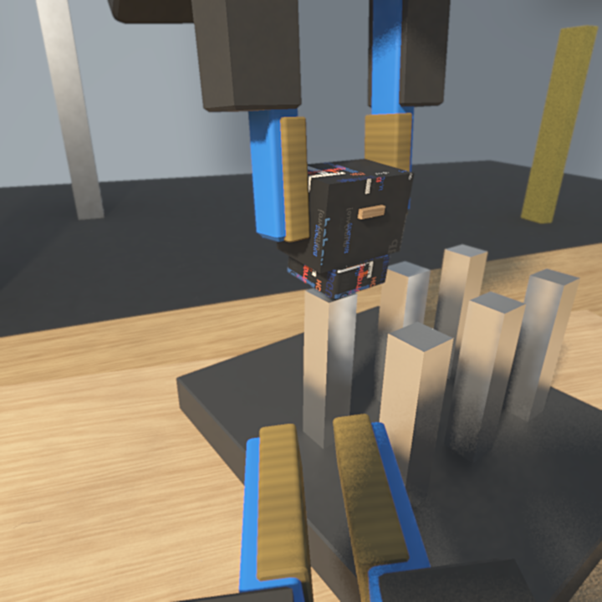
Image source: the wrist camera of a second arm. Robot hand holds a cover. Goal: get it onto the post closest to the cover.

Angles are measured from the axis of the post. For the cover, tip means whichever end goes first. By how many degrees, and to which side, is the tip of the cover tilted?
4° to the left
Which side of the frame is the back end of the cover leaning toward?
Right
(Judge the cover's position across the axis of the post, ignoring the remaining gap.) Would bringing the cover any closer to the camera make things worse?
Yes
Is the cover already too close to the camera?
Yes
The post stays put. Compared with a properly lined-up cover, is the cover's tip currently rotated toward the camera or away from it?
The tip is rotated 4° away from the camera.
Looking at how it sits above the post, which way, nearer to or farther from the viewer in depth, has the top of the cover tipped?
Toward the viewer
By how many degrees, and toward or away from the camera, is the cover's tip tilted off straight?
4 degrees, away from the camera.
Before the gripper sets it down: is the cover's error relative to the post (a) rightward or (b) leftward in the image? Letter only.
a
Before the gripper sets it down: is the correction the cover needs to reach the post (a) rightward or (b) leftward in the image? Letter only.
b
